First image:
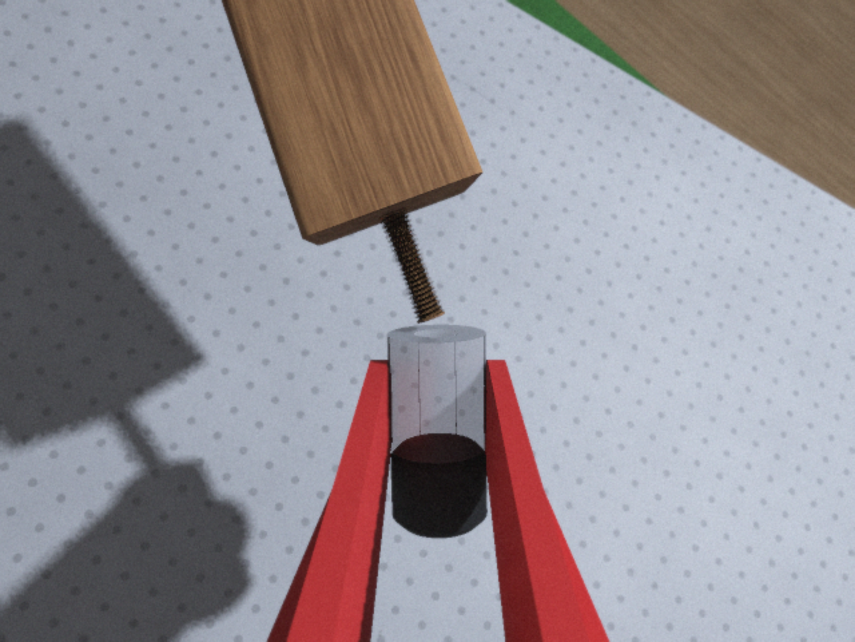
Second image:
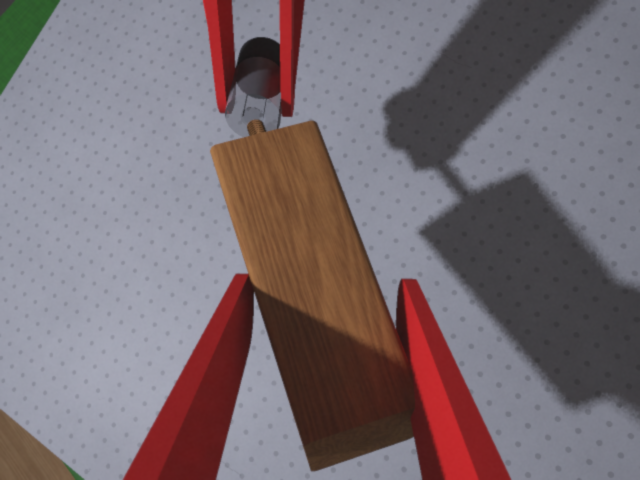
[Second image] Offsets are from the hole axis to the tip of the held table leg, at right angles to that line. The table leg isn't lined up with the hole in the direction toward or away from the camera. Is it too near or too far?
Too far
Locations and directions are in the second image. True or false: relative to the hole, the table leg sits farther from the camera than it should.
True
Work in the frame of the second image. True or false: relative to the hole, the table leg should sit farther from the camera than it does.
False
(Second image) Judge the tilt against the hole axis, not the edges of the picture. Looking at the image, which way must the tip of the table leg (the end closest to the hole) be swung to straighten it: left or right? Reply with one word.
right
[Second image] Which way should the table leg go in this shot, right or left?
It should go left.
